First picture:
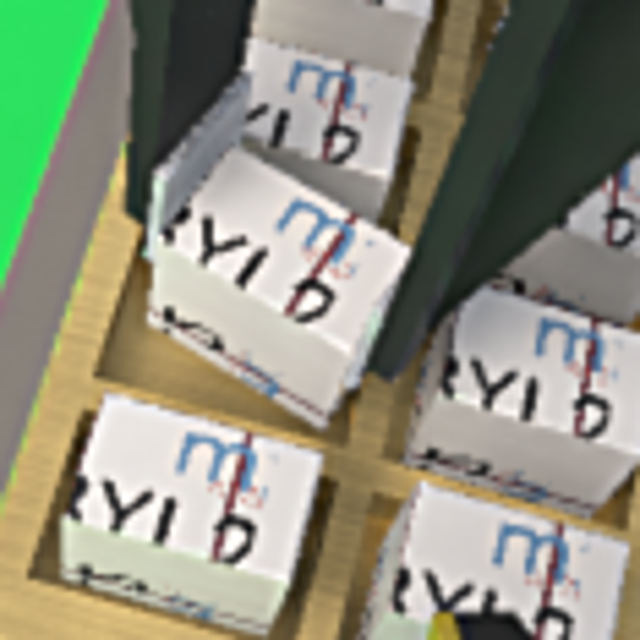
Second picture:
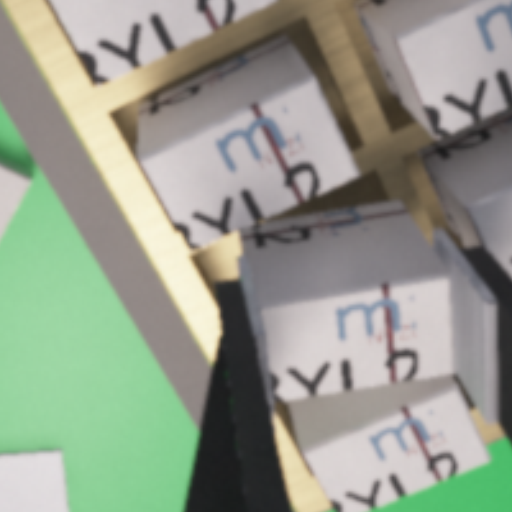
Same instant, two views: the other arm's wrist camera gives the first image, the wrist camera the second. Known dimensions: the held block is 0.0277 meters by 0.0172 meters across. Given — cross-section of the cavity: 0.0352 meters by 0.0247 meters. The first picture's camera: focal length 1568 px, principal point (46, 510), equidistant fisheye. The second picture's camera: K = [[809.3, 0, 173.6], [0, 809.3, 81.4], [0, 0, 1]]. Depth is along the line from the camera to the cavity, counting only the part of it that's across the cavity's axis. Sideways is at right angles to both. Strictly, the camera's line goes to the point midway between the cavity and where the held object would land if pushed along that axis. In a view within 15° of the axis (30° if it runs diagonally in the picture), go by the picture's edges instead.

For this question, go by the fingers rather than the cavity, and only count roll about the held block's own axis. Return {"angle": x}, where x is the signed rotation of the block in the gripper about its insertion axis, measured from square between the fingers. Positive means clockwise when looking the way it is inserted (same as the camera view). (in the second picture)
{"angle": -1.9}
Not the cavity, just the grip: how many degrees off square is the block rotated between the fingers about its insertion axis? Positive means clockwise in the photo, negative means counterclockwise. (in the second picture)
-1.9°
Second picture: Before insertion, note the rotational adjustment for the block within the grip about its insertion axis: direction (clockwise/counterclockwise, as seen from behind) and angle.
Clockwise, 1.9°
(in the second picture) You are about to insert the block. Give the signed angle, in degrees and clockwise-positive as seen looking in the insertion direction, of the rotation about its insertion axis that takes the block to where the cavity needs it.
-17.3°
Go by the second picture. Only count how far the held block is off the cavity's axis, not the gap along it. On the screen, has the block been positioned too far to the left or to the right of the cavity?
It has been positioned too far to the right.
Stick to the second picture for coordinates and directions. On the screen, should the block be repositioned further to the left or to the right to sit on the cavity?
It should be repositioned further to the left.
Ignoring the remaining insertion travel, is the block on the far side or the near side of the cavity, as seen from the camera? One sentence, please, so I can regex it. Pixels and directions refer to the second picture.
It is on the near side.
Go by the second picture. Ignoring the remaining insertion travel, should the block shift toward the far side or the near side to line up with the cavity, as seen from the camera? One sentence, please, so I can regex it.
It should shift toward the far side.
